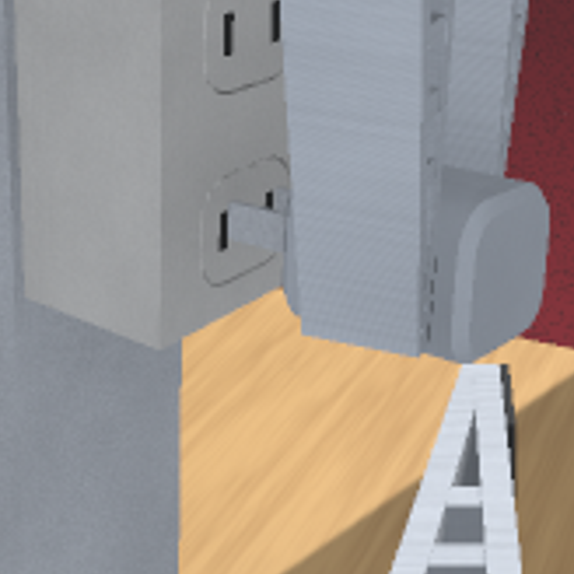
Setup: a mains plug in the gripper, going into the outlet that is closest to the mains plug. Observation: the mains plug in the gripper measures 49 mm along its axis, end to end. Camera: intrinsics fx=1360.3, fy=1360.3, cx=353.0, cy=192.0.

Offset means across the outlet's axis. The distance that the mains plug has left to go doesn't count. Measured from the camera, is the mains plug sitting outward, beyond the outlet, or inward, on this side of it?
Inward

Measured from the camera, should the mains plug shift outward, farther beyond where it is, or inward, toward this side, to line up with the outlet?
Outward

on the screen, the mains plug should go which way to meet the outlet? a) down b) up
a

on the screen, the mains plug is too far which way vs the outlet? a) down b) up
b

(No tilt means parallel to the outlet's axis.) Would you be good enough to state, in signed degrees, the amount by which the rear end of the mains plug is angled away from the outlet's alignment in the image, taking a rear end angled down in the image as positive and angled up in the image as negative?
-3°

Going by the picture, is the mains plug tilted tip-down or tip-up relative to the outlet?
tip-down

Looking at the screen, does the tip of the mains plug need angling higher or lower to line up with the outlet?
Higher
